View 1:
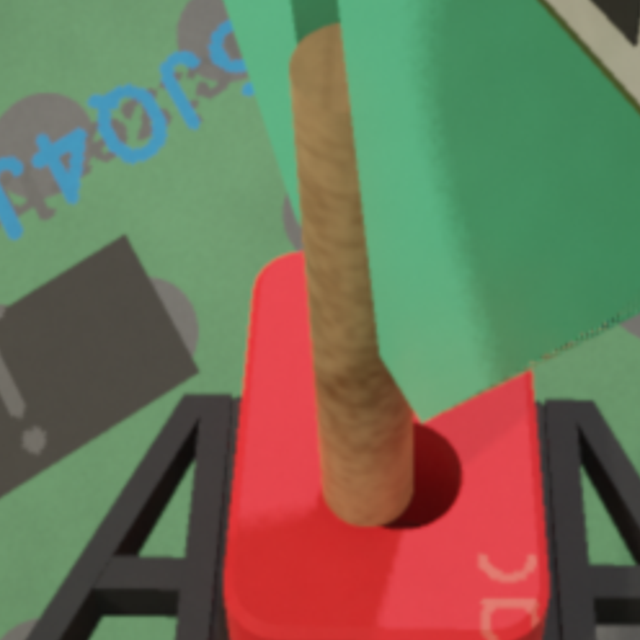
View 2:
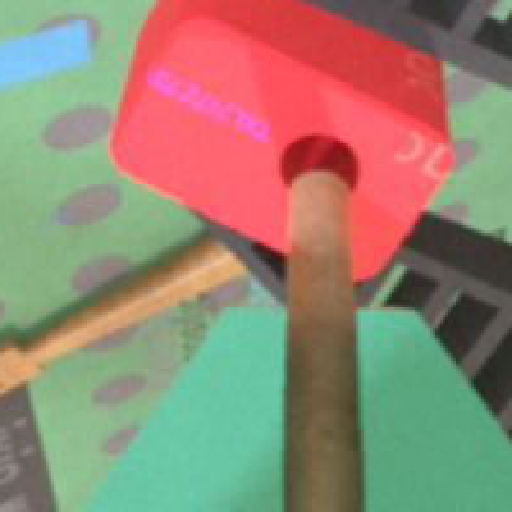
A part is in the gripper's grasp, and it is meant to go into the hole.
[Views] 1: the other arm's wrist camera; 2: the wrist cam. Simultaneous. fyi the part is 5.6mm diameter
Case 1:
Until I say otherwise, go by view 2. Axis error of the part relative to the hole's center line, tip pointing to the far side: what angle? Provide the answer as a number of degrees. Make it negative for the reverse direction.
-2
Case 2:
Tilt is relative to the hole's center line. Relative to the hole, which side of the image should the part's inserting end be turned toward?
Right
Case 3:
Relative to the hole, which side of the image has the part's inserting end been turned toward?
Left
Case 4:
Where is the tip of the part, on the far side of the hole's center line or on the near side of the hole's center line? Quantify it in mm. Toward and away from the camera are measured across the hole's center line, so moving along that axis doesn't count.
2.4 mm to the far side
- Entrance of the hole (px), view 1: (401, 473)
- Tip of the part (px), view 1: (367, 483)
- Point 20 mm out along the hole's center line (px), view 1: (406, 265)
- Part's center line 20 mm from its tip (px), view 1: (360, 289)
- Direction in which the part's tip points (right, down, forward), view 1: [0.02, 0.74, 0.68]
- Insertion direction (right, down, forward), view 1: [0.00, 0.77, 0.64]
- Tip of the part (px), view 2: (319, 195)
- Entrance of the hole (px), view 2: (319, 168)
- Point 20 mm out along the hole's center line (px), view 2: (312, 349)
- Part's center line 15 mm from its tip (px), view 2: (321, 335)
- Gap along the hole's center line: 0.7 mm
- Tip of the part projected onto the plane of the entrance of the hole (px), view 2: (319, 190)
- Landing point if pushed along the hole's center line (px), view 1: (367, 489)
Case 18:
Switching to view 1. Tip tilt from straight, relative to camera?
3° away from the camera.
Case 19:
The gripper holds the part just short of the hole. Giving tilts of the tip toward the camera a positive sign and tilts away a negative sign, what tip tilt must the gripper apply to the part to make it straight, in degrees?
+3°
